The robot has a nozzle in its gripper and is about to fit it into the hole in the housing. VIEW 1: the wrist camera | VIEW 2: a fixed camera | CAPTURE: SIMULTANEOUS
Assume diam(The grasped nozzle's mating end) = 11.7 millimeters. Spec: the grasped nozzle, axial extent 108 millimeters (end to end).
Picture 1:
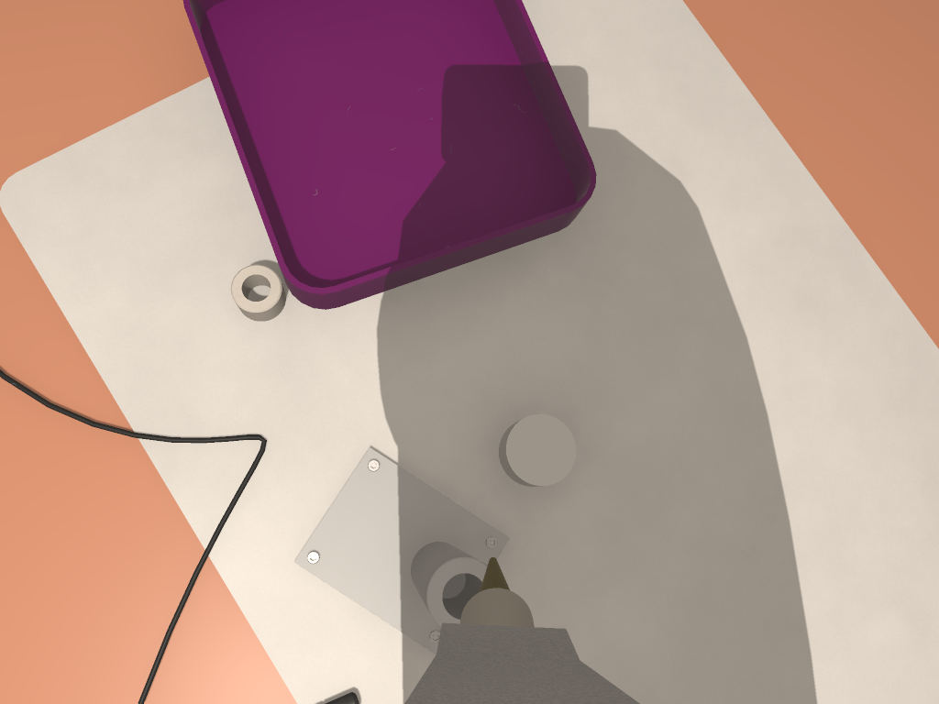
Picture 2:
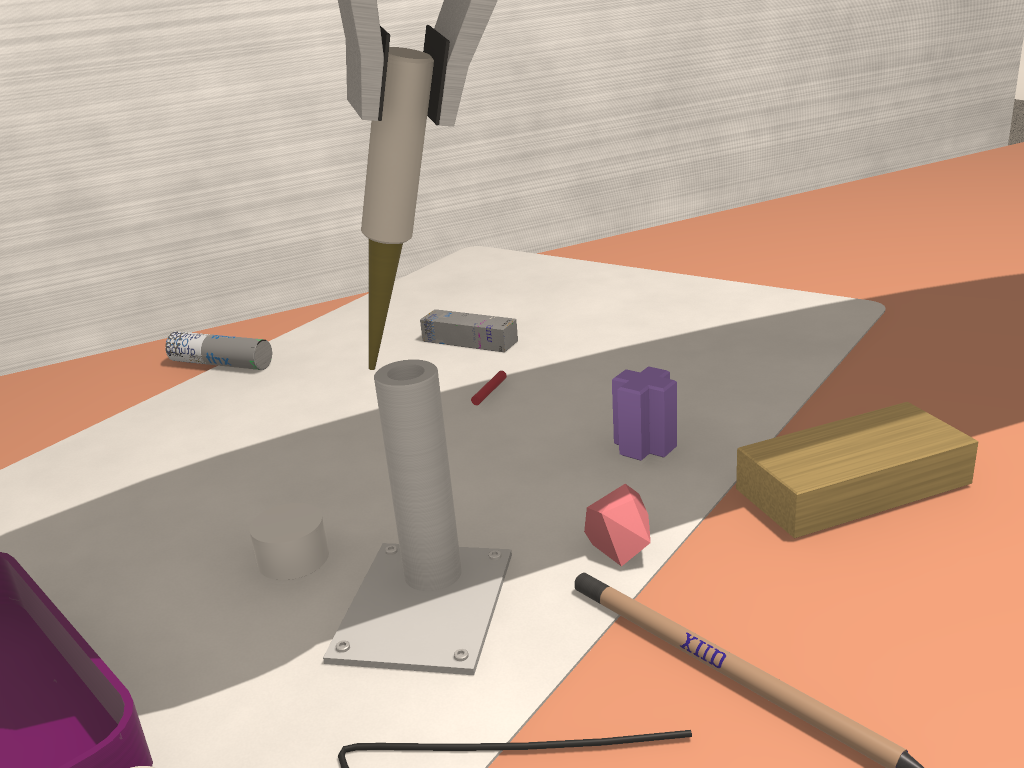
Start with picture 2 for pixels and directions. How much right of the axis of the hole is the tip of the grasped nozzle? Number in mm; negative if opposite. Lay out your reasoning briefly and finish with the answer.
Tip at (371, 368), hole at (405, 372)
Gap along the axis ≈ 0.4 mm
Pushed straight in, it lands at (372, 369)
Its miss has a component of 33.0 px left
Scale that way ≈ 2.86 px/mm
Offset = 33.0 / 2.86 = 11.5 mm
Answer: -11.5
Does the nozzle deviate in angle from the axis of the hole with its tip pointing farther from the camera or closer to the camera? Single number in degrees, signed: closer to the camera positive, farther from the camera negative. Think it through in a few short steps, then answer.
If it were straight, the nozzle would be seen about 67° from end-on
It's seen about 61° from end-on
Its rear end leans 67 - 61 = 6° closer to the camera, so its tip points farther from the camera
Answer: -6
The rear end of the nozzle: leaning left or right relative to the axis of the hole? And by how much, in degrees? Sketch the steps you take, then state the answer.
Tip at (371, 368)
50 mm back along its center line: (386, 235)
If it were straight, that would be at (351, 231)
The difference has a component of 34.4 px right
At about 3.05 px/mm, that's 34.4 / 3.05 = 11.3 mm
Its rear end leans asin(11.3 / 50) = 13° that way, so its tip points left
Answer: Right, 13°
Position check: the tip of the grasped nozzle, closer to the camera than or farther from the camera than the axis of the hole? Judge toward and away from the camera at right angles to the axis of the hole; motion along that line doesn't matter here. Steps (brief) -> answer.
Tip at (371, 368), hole at (405, 372)
Gap along the axis ≈ 0.4 mm
Pushed straight in, it lands at (372, 369)
Its miss has a component of 7.1 px farther from the camera
Scale that way ≈ 1.15 px/mm
Offset = 7.1 / 1.15 = 6.2 mm
Answer: Farther
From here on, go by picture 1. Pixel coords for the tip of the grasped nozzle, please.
(493, 561)
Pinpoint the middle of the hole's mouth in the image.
(464, 596)
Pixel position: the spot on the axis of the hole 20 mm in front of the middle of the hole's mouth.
(473, 605)
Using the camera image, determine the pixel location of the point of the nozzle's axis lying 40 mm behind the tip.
(495, 607)
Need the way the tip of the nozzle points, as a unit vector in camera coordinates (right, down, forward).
[0.02, 0.00, 1.00]
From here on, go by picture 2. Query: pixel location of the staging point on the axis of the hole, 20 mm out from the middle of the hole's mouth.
(398, 318)
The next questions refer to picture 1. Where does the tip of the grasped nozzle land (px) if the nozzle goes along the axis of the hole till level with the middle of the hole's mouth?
(492, 560)
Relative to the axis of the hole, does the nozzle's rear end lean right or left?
Left
